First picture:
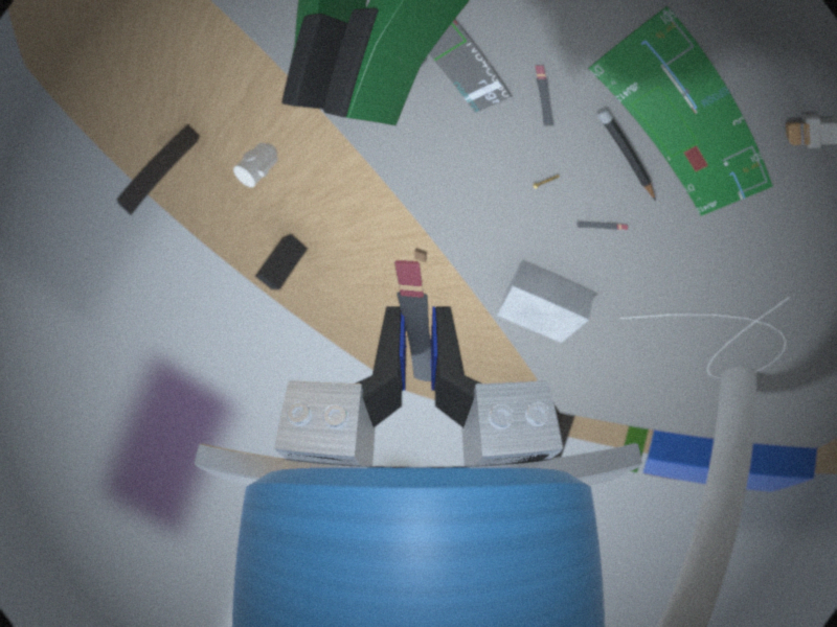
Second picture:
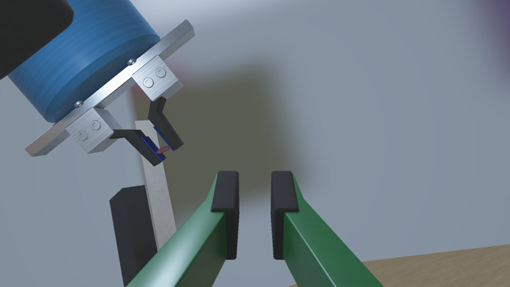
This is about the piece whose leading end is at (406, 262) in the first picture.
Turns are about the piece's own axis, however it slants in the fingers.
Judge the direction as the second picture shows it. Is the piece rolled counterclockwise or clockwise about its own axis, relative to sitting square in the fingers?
clockwise

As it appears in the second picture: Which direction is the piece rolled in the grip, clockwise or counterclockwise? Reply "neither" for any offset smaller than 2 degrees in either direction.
clockwise

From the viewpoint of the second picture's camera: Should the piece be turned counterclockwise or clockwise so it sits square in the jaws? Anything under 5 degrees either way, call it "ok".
counterclockwise

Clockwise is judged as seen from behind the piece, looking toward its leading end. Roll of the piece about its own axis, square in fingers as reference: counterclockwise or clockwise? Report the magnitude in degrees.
counterclockwise, 14 degrees

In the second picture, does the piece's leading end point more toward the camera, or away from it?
toward
